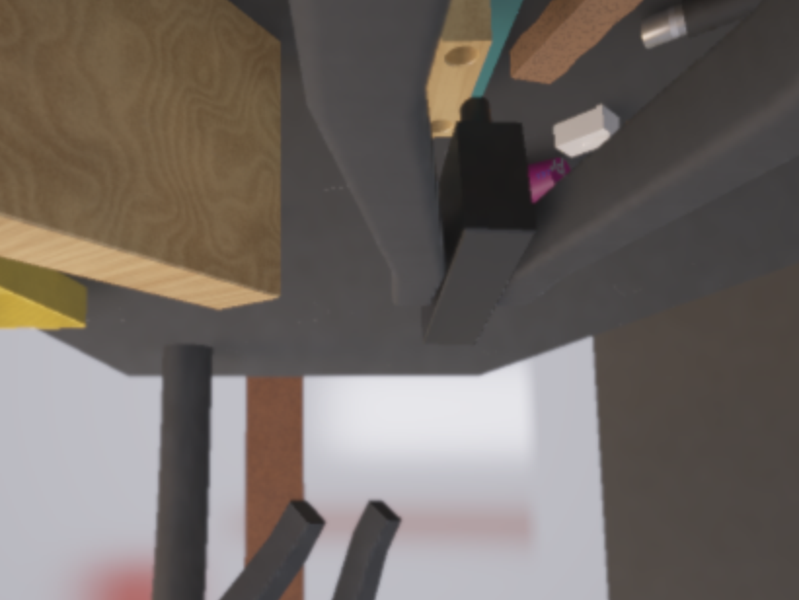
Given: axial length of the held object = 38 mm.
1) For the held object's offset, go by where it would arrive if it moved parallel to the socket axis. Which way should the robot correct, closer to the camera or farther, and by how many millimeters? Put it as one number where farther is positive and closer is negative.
-2.2 mm
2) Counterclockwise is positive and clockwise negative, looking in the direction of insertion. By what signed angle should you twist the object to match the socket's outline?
+2°
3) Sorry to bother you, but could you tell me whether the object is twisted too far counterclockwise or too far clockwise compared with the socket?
Clockwise
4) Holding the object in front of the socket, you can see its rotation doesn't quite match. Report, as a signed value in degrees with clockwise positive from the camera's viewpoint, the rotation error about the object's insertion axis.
+2 degrees
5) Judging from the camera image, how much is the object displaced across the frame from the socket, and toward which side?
1.8 mm toward the right
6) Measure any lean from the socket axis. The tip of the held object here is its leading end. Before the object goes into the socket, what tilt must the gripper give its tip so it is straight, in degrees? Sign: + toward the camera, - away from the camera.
+17°
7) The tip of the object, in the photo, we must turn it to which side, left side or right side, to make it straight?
right
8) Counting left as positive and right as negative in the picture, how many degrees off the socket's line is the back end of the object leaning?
-2°
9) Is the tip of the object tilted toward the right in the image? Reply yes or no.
no
